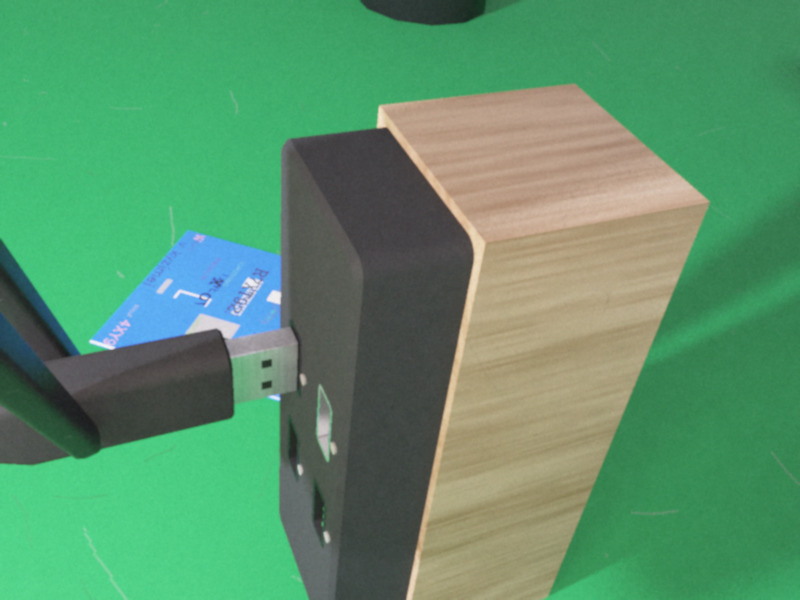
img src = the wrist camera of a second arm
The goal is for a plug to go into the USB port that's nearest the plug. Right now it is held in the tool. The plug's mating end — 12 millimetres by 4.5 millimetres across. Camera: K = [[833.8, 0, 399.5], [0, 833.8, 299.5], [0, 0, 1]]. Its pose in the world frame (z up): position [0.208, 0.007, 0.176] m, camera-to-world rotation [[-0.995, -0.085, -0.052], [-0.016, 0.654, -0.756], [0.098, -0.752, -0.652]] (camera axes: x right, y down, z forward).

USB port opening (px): (295, 358)
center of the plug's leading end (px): (294, 358)
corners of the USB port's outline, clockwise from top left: (291, 323), (300, 342), (298, 392), (290, 373)
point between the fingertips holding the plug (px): (84, 411)
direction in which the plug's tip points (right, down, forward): [0.92, -0.18, 0.35]
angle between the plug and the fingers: 70 deg
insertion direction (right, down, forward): [0.92, -0.18, 0.35]
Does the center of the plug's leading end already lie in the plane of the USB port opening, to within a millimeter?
yes
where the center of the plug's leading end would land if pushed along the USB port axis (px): (295, 358)
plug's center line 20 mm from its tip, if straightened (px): (180, 383)
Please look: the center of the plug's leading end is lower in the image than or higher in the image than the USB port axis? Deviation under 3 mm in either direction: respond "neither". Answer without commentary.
neither
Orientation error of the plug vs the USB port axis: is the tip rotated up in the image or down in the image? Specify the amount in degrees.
0 deg
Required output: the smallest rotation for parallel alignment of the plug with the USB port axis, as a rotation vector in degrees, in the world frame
[0, 0, 0]
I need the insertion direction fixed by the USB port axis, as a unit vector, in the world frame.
[-0.92, -0.40, 0.00]
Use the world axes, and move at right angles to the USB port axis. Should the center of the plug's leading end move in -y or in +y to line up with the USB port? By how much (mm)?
0.0 mm
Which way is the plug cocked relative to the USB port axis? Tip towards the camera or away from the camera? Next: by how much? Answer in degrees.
0 deg
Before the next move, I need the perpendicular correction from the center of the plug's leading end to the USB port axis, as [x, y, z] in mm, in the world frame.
[0.0, 0.0, 0.0]
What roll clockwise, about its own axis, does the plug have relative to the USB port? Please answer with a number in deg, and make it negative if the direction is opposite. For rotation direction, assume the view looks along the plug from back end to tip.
0
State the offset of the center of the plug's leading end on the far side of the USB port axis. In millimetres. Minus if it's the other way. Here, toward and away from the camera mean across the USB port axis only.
0.0
